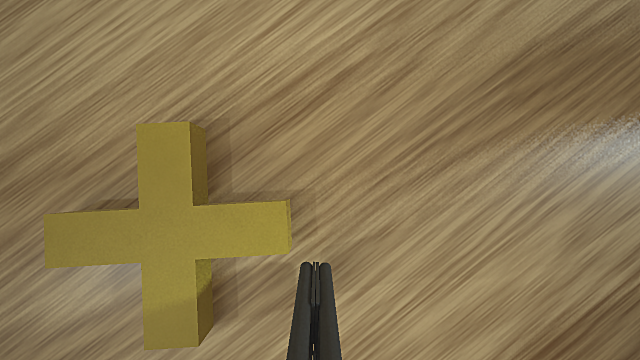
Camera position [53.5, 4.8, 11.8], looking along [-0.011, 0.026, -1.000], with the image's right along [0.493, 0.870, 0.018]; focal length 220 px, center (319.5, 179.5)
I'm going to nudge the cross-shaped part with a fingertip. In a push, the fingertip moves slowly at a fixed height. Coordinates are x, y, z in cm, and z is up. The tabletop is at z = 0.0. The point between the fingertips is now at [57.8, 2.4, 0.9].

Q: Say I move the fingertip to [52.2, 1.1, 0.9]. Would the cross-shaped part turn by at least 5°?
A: Yes.

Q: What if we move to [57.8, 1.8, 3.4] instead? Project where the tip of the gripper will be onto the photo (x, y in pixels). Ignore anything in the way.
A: [300, 322]
